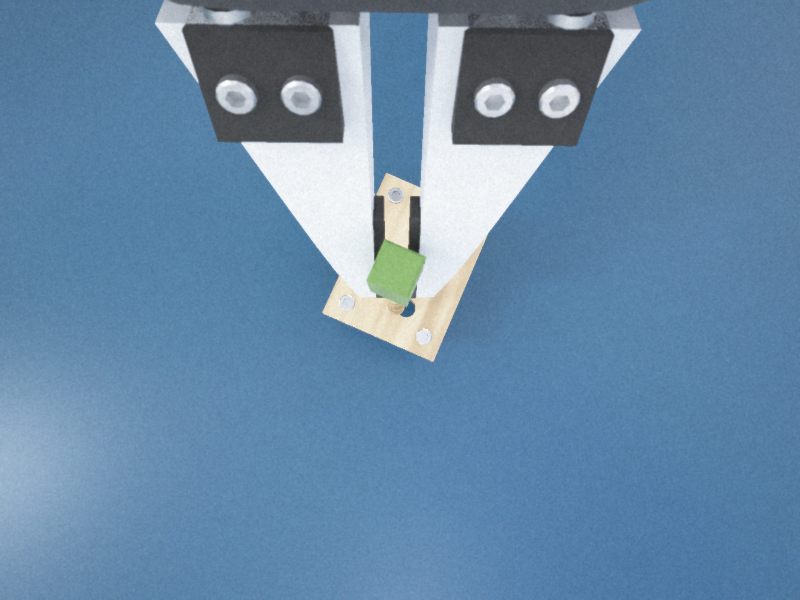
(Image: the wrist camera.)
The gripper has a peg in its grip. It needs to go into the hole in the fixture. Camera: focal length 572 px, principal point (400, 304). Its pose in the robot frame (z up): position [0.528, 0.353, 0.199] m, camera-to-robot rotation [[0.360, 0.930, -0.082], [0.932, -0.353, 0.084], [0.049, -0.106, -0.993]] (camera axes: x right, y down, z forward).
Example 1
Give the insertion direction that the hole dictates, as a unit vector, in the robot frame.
[0.00, 0.00, -1.00]
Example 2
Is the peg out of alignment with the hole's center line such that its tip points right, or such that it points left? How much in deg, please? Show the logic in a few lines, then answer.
Tip at (396, 306)
50 mm back along its center line: (396, 282)
If it were straight, that would be at (406, 282)
The difference has a component of 9.8 px left
At about 4.82 px/mm, that's 9.8 / 4.82 = 2.0 mm
Its tail end leans asin(2.0 / 50) = 2° that way, so its tip points right
Answer: right, 2°
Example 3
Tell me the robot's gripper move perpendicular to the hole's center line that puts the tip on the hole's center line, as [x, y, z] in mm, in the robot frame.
[1.3, 2.8, 0.0]
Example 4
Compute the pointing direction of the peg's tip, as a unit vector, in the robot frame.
[0.01, 0.04, -1.00]
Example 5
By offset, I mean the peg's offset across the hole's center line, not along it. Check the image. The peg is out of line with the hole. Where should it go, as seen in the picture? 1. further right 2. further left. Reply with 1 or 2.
1
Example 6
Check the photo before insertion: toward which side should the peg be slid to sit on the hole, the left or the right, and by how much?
The right, 3.0 mm
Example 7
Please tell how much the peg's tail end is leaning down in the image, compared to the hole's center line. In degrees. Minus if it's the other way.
0
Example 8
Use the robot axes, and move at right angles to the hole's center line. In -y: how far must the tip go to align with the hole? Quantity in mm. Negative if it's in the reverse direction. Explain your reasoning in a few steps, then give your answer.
Move right ≈ 3.0 mm, along [0.36, 0.93, 0.00]
Move down in the image ≈ 0.2 mm, along [0.93, -0.36, 0.00]
y: 3.0 × 0.93 + 0.2 × -0.36 = 2.7 mm
Answer: -2.7
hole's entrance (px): (406, 307)
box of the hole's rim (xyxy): [396, 298, 415, 317]
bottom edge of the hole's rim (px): (406, 317)
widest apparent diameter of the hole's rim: 19 px
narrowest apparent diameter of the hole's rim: 19 px
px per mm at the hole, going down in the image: 3.4
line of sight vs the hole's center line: 7°
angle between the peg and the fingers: 27°
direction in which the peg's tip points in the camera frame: [-0.01, 0.11, 0.99]
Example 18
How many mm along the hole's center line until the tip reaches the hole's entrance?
Can't tell exactly when looking along the axis: probably 0 to 13 mm. A side view would settle it.
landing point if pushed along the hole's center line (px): (396, 307)
